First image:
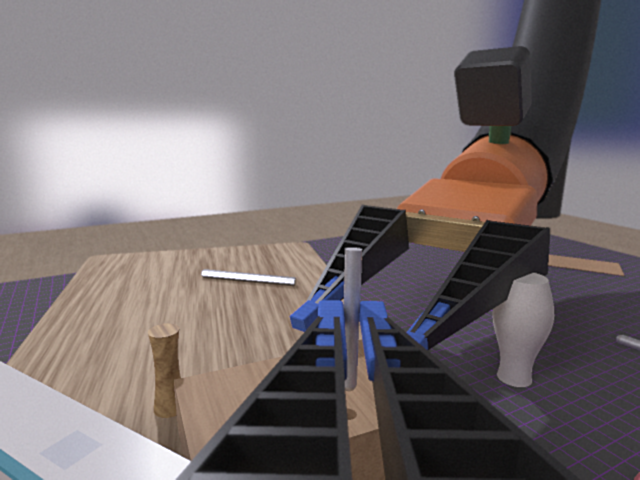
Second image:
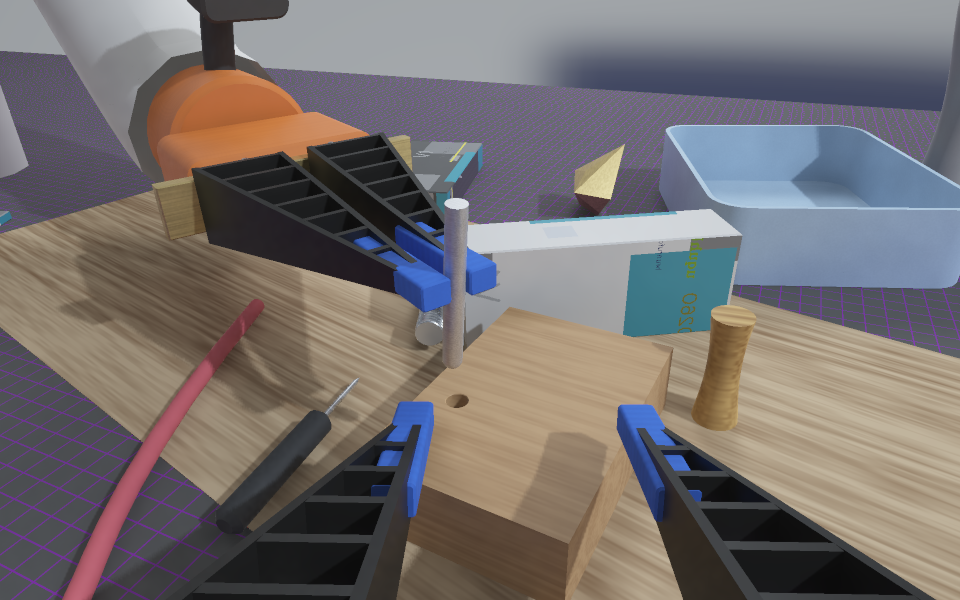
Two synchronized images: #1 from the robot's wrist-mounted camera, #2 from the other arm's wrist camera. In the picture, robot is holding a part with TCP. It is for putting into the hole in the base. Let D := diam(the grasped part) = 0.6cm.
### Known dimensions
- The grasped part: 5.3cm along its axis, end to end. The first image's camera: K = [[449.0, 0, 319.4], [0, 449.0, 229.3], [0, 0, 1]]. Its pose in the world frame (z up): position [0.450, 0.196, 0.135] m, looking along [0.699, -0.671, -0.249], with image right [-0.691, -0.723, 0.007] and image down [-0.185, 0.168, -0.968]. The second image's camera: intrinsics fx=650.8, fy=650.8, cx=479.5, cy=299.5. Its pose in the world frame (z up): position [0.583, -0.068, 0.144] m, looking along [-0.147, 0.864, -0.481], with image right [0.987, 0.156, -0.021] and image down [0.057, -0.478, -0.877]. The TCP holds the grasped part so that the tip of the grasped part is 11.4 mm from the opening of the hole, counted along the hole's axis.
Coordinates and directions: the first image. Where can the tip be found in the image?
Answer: (348,390)
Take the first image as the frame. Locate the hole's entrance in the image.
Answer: (348,413)
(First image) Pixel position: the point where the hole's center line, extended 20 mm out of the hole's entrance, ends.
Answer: (349,367)
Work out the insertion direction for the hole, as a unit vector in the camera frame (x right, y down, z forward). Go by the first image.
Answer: [-0.01, 0.97, 0.25]
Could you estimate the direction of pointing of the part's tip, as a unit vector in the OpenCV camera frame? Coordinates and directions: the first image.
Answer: [-0.03, 0.99, 0.12]
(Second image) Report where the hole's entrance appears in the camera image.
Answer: (457,400)
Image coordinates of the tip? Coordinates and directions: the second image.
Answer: (452,366)
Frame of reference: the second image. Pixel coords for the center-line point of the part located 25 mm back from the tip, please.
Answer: (454,296)
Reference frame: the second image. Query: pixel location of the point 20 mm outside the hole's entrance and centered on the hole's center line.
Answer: (454,344)
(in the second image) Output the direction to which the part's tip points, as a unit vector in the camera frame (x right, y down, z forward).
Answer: [-0.05, 0.81, 0.58]
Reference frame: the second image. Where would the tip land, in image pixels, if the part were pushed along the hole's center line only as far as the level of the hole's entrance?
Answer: (453,397)
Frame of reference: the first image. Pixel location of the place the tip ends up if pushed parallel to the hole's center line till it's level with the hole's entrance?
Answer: (348,417)
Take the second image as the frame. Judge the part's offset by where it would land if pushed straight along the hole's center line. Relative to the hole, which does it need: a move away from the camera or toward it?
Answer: toward
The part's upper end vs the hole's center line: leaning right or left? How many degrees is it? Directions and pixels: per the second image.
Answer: right, 3.3°
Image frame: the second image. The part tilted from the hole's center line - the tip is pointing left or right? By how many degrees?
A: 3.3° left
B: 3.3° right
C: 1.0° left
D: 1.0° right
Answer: A
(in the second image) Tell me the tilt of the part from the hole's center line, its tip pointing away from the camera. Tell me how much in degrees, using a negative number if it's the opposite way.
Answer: 7.1
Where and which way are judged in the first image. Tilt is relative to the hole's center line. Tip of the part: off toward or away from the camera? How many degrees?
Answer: Toward, 7.8°
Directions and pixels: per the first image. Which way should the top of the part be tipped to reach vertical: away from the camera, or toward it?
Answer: toward
